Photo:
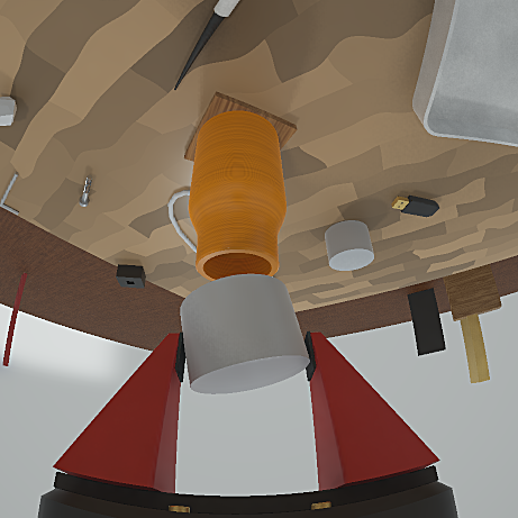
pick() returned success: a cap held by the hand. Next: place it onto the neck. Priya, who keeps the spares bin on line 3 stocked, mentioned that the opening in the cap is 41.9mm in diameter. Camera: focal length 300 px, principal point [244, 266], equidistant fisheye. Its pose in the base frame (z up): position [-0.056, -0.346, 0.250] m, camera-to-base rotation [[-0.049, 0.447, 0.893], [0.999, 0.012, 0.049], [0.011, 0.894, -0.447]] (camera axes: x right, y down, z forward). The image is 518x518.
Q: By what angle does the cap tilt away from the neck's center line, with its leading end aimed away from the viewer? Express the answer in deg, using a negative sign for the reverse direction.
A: 9

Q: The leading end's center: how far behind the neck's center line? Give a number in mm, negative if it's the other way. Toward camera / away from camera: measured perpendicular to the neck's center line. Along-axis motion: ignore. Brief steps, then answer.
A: Leading end at [234, 305], neck at [237, 269]
Gap along the axis ≈ 21.7 mm
Pushed straight on, it lands at [234, 258]
Its miss has a component of 10.8 px toward the viewer
Scale that way ≈ 0.99 px/mm
Offset = 10.8 / 0.99 = 10.9 mm
=> -10.9

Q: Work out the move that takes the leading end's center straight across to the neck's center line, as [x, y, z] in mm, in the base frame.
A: [10.8, 1.4, 0.0]

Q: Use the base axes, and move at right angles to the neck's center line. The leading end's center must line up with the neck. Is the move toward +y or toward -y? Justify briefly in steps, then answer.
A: Move to the right ≈ 1.1 mm, along [-0.02, 1.00, 0.00]
Move away from the viewer ≈ 10.9 mm, along [1.00, 0.02, 0.00]
y: 1.1 × 1.0 + 10.9 × 0.02 = 1.3 mm
=> +y

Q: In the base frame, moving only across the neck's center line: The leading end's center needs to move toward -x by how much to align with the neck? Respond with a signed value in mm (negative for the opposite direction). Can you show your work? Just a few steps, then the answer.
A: Move to the right ≈ 1.1 mm, along [-0.02, 1.00, 0.00]
Move away from the viewer ≈ 10.9 mm, along [1.00, 0.02, 0.00]
x: 1.1 × -0.02 + 10.9 × 1.0 = 10.9 mm
=> -10.9

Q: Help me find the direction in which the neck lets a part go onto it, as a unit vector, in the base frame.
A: [0.00, 0.00, -1.00]

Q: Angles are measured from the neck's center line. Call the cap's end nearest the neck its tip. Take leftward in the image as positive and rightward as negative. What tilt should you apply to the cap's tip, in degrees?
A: -11°

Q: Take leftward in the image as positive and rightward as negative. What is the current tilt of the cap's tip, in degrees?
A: 11°

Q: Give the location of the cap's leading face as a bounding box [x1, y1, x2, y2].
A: [180, 273, 287, 328]

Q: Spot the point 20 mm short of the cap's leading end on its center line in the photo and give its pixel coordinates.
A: [244, 350]

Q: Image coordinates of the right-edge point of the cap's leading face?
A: [286, 295]

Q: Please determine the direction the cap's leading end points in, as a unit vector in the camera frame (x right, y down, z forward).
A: [-0.21, -0.80, 0.56]

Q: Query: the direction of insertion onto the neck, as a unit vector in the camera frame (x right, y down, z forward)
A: [-0.01, -0.89, 0.45]

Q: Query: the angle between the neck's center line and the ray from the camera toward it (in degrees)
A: 64°

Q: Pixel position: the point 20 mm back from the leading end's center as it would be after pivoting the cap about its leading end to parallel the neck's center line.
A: [234, 352]

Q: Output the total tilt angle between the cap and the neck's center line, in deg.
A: 14°
